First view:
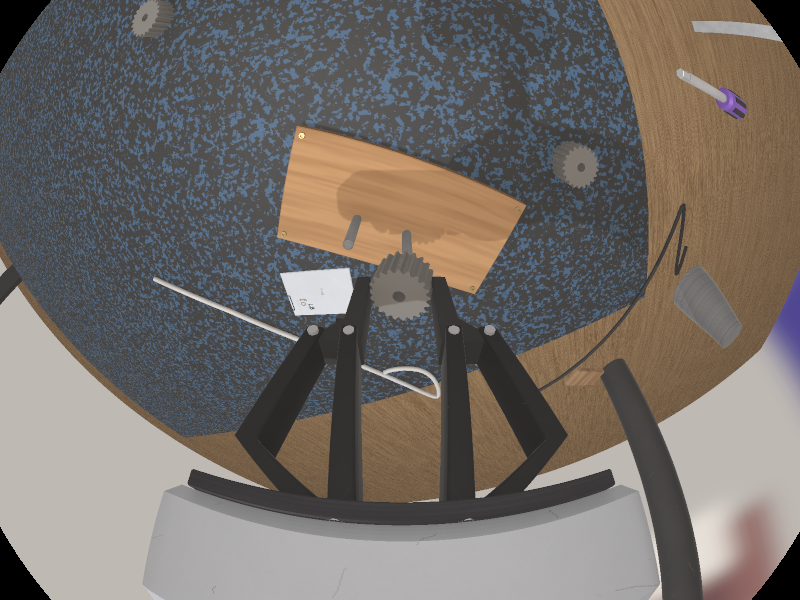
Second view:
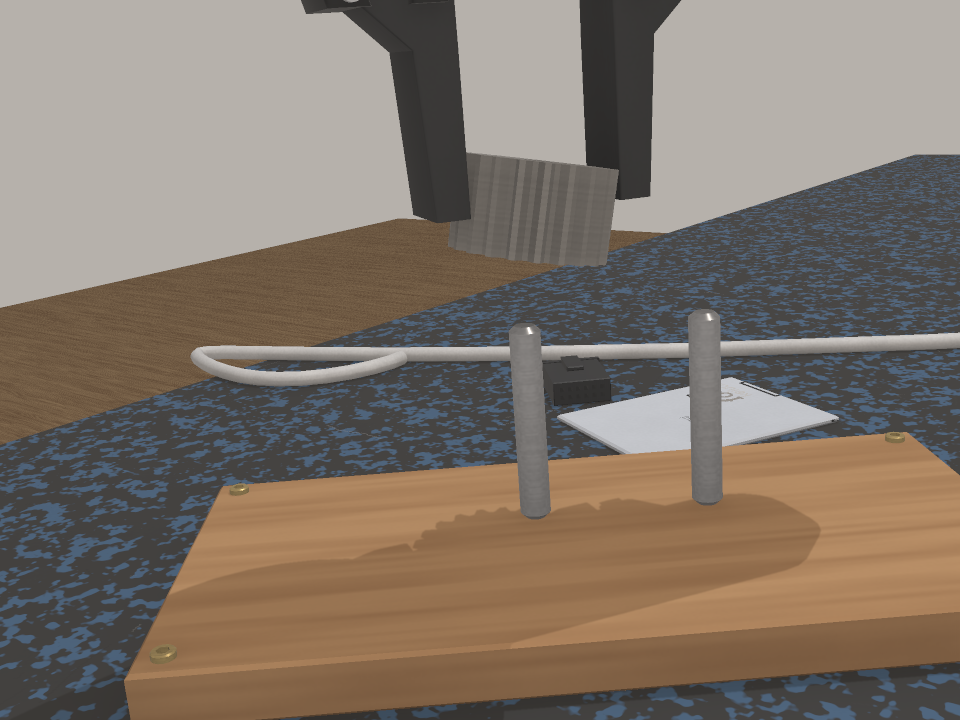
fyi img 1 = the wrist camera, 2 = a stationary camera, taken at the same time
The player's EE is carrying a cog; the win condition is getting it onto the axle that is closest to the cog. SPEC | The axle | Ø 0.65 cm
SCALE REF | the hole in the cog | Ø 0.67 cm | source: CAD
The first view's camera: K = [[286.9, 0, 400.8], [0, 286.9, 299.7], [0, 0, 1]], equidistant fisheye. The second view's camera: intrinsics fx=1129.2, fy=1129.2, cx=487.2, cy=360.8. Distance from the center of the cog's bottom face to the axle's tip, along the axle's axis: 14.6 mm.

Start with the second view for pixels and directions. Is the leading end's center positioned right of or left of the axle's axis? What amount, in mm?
1 mm right
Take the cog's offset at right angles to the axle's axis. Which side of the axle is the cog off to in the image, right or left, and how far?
Right, 1 mm
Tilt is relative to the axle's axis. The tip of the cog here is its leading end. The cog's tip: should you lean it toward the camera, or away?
away
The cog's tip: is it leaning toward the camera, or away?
toward
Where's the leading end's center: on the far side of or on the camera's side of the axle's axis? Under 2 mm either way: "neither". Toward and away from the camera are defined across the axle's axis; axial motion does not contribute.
neither
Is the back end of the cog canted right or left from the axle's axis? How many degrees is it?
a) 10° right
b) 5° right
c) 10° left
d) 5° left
a
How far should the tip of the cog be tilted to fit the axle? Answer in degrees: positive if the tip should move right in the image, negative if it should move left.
+10°
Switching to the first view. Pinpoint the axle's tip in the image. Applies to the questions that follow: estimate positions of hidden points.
(407, 263)
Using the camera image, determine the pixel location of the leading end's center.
(405, 276)
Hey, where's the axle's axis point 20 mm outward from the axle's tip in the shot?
(408, 282)
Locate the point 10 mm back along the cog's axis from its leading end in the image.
(402, 286)
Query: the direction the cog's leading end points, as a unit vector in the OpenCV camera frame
[0.20, -0.62, 0.76]
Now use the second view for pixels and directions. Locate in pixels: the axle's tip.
(524, 325)
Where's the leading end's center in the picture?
(527, 254)
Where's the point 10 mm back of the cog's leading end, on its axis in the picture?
(533, 204)
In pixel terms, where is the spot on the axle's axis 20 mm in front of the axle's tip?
(518, 228)
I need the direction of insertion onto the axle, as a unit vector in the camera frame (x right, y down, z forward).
[0.07, 0.96, 0.27]
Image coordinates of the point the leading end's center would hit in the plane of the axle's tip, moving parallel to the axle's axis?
(531, 324)
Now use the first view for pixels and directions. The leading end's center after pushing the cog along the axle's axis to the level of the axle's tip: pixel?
(405, 262)
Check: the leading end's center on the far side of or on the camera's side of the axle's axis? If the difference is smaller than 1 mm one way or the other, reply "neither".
neither
